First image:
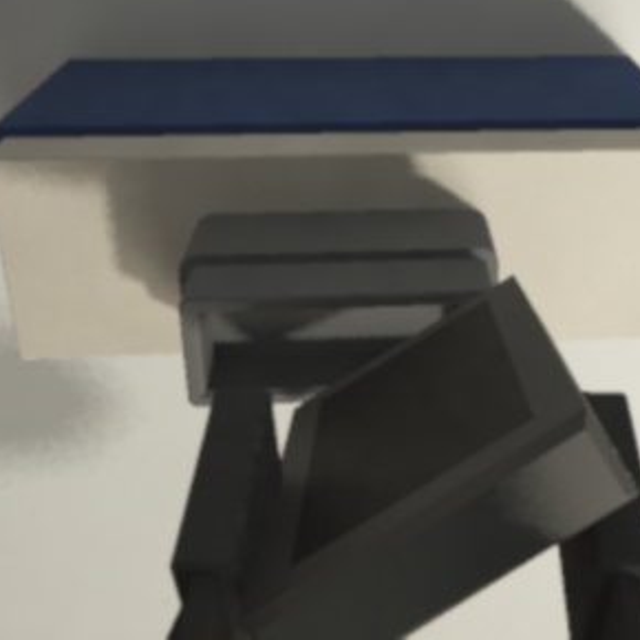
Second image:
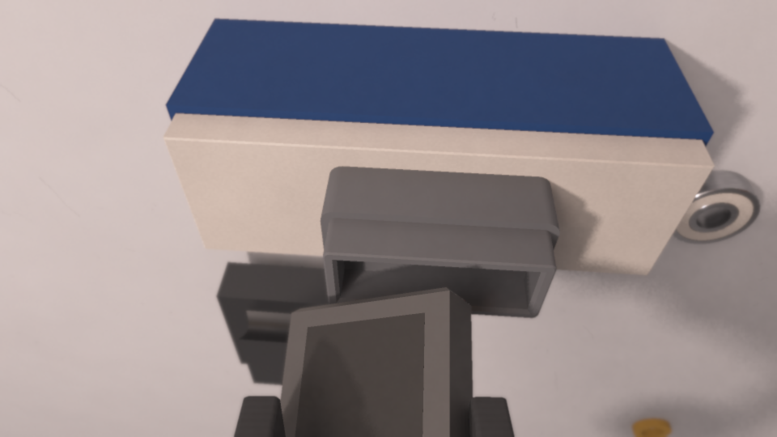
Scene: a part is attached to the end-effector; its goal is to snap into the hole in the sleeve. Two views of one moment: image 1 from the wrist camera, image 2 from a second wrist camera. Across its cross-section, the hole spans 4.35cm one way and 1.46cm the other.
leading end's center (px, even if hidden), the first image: (421, 365)
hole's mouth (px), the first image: (340, 350)
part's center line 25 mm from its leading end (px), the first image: (429, 440)
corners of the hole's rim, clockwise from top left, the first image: (197, 315), (477, 307), (475, 383), (204, 393)
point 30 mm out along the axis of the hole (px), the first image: (333, 495)
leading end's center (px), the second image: (377, 304)
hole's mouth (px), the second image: (435, 288)
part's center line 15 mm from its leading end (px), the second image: (373, 374)
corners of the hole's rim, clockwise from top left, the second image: (336, 262), (541, 274), (527, 312), (339, 300)
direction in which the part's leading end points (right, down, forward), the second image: [0.05, -0.90, 0.44]
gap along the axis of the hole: 4.9 mm
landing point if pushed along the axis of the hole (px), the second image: (379, 285)
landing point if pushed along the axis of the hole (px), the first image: (419, 346)
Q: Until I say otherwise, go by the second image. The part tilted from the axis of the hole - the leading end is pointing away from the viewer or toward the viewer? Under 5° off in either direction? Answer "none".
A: toward
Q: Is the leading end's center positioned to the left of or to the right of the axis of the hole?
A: left
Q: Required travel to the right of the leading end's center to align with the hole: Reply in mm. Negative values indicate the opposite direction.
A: 12.6
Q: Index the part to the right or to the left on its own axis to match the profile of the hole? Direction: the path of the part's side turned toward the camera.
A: right
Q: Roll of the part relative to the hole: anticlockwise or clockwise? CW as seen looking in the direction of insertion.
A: anticlockwise
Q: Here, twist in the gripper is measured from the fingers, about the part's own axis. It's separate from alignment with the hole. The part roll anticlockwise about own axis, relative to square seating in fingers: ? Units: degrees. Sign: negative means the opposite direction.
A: 32
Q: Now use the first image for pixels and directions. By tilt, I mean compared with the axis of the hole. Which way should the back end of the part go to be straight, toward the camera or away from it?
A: Away from the camera, by 16°.
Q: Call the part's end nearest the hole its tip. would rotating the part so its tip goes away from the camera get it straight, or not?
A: no
